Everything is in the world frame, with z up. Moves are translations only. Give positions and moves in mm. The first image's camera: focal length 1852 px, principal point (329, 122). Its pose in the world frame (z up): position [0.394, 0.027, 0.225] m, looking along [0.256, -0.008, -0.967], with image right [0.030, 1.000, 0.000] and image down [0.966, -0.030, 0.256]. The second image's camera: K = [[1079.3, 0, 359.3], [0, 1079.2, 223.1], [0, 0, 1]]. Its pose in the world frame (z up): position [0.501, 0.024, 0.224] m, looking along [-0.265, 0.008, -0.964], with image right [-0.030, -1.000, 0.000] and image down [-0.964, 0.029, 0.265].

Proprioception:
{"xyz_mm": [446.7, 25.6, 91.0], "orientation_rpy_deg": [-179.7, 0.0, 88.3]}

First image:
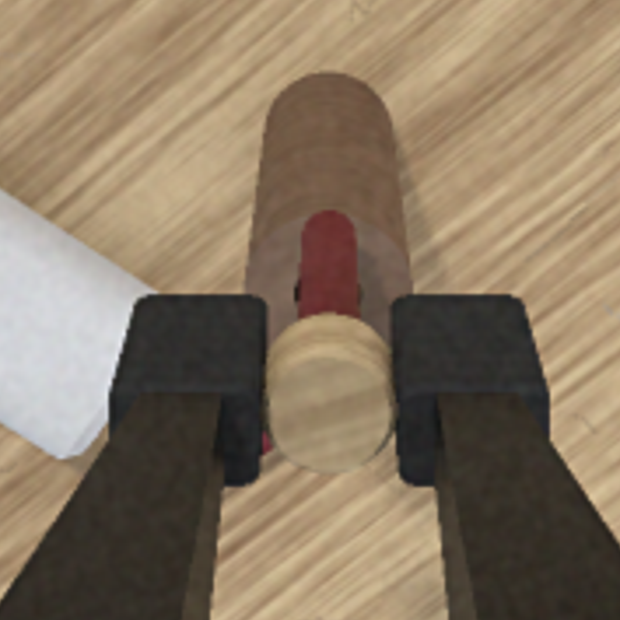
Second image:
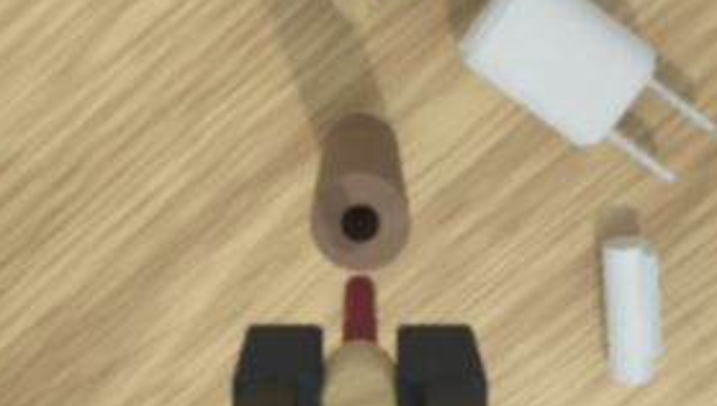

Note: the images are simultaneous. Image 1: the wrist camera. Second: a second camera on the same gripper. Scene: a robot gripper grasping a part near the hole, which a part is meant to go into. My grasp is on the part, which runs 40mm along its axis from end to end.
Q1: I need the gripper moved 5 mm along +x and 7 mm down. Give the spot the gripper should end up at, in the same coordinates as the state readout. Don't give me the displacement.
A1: [451.7, 25.6, 84.0]
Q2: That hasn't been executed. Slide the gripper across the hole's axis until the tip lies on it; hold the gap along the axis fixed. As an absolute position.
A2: [455.2, 25.3, 91.0]
